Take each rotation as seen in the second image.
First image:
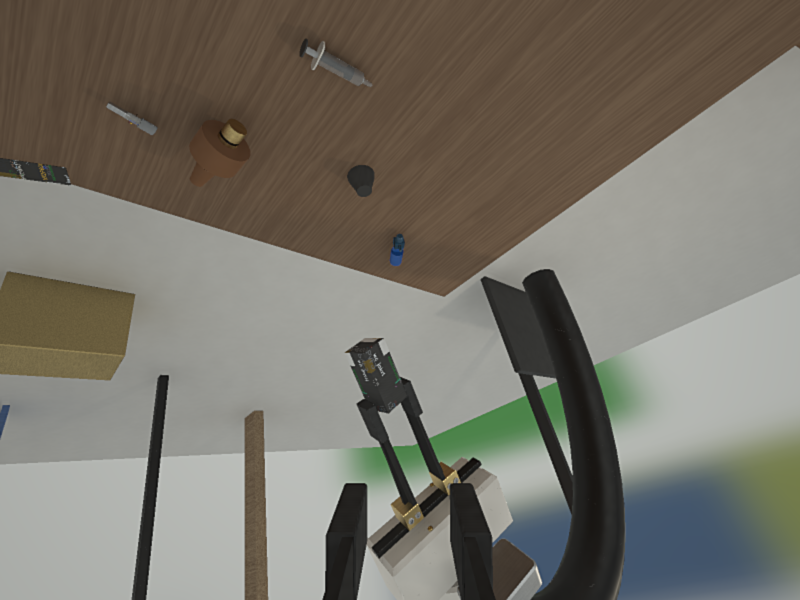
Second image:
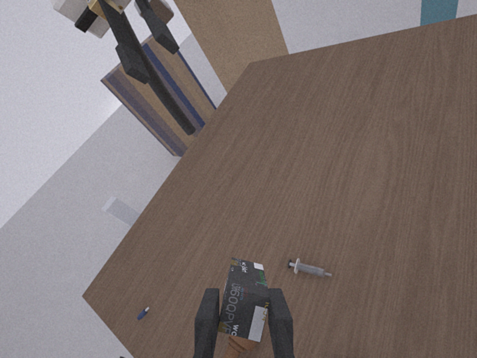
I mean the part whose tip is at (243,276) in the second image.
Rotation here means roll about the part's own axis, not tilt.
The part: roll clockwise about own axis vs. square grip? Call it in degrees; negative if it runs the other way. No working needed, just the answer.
14
